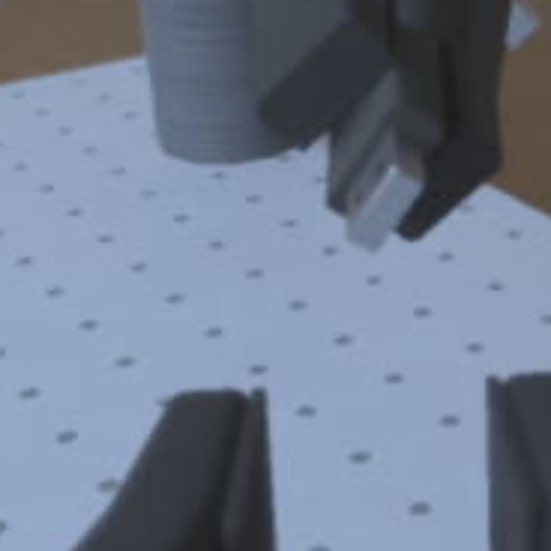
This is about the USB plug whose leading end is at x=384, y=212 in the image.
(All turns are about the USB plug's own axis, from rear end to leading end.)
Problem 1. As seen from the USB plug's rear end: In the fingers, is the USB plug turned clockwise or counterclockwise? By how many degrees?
14° clockwise

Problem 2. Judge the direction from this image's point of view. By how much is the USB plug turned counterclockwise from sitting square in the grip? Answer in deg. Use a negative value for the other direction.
14

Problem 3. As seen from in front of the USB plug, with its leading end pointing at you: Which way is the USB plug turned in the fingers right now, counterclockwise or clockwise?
Counterclockwise
